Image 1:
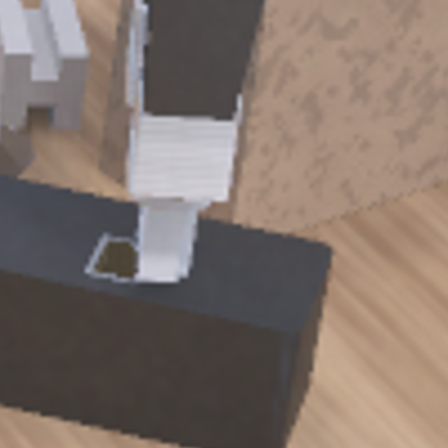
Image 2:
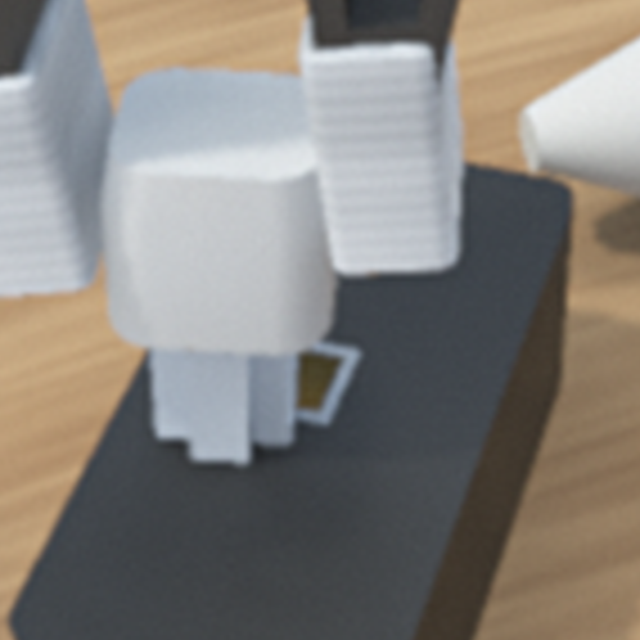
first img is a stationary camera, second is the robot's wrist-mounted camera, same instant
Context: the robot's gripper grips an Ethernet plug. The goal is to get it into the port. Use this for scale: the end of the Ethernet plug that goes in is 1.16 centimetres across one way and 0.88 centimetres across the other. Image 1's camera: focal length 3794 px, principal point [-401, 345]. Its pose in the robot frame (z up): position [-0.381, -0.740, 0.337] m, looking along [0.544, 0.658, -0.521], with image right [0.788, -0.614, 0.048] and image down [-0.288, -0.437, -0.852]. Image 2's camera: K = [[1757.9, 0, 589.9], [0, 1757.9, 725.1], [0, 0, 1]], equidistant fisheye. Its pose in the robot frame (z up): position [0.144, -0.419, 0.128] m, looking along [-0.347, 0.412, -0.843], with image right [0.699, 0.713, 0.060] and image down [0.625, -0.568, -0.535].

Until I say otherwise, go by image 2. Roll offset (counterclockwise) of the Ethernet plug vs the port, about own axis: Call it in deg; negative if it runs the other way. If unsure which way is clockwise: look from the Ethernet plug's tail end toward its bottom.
14
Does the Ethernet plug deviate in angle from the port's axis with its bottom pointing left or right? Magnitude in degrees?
4 deg left
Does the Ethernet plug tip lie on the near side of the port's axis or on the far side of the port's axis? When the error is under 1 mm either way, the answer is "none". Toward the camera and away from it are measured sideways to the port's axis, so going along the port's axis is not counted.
Near side
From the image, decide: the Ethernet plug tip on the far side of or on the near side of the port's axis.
Near side
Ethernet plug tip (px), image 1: [154, 268]
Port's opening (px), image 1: [120, 259]
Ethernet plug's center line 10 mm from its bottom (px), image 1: [162, 215]
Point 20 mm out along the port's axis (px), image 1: [134, 157]
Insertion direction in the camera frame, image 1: [-0.05, 0.85, 0.52]
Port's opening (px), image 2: [269, 372]
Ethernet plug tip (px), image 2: [227, 414]
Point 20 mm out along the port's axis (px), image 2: [251, 205]
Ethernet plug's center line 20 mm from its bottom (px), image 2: [223, 249]
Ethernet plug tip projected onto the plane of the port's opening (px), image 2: [228, 419]
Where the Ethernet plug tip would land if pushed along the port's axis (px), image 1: [154, 271]
